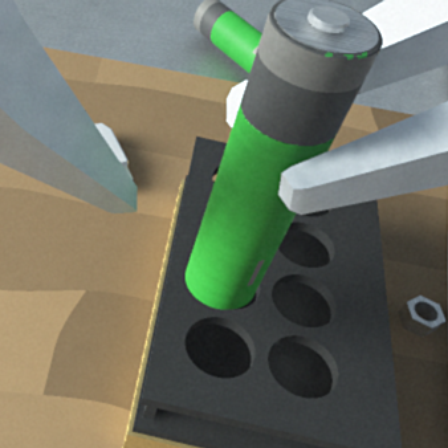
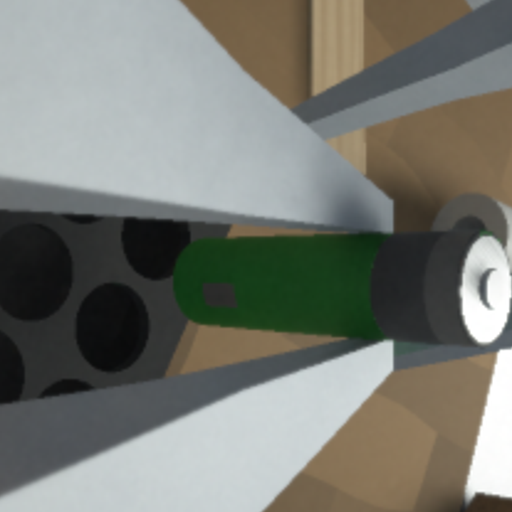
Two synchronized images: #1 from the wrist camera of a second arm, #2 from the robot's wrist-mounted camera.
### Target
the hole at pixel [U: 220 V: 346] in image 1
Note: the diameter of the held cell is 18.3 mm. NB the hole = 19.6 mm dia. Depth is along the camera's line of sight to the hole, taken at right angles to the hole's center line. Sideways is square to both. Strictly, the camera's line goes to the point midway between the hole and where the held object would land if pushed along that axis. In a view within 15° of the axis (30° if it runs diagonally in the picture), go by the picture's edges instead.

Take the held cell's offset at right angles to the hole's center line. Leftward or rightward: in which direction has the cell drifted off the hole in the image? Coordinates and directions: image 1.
Leftward

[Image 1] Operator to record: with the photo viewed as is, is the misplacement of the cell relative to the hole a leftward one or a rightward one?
Leftward

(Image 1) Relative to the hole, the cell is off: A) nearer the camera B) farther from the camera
B

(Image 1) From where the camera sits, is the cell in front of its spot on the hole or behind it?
behind
